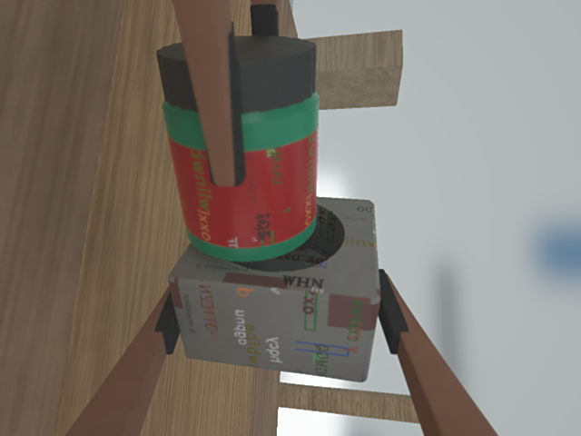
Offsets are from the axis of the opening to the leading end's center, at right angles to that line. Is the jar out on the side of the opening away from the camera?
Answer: Yes
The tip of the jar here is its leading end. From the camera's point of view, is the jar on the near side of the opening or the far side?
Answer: The far side.
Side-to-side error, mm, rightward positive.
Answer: -10 mm
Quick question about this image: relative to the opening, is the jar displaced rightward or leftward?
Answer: It's displaced leftward.
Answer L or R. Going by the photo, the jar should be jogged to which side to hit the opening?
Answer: R
